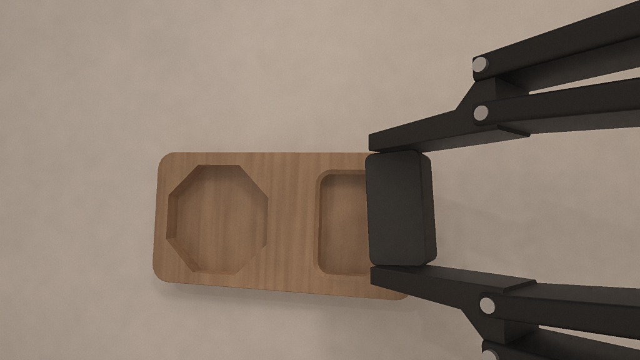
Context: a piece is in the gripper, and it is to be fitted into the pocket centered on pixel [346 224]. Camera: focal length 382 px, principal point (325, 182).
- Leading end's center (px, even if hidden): (407, 208)
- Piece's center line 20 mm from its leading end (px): (394, 208)
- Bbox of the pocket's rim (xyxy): [316, 173, 376, 278]
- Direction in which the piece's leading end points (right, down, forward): [0.46, 0.07, 0.88]
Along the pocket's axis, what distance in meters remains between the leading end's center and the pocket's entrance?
Unclear when looking along the axis: probably 0.008 to 0.028 m. A look from the side would help.
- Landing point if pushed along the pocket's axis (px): (407, 208)
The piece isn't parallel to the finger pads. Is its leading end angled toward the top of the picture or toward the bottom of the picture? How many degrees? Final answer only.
Down, 1 degree
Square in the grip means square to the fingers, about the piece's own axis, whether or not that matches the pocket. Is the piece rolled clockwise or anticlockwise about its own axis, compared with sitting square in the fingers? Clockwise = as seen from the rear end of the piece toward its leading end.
Anticlockwise
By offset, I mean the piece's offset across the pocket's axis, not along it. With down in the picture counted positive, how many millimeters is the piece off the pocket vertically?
-8 mm
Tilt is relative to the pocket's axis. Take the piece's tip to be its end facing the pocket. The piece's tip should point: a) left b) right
a
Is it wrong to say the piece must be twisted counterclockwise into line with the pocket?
Yes
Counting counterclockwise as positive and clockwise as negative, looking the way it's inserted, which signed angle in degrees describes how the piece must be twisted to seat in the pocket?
-5°
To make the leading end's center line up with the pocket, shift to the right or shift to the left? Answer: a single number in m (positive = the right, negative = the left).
-0.031
